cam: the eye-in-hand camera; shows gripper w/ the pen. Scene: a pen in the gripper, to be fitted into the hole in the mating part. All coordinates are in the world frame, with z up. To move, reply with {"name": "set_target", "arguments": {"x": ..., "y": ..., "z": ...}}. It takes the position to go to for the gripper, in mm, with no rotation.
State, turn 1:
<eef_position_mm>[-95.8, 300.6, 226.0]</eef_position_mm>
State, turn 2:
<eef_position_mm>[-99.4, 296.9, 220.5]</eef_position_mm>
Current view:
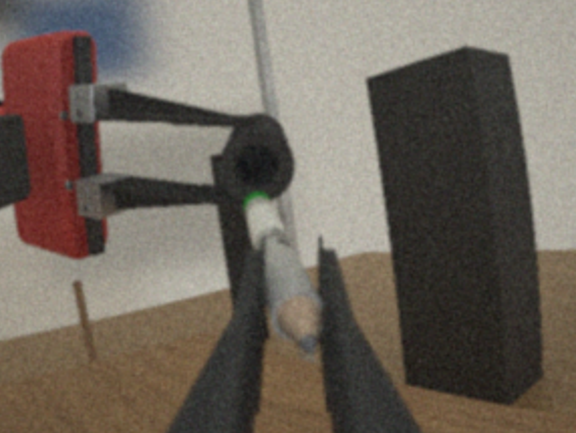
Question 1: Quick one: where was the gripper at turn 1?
[-95.8, 300.6, 226.0]
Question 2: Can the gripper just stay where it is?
{"name": "set_target", "arguments": {"x": -99.4, "y": 296.9, "z": 220.5}}
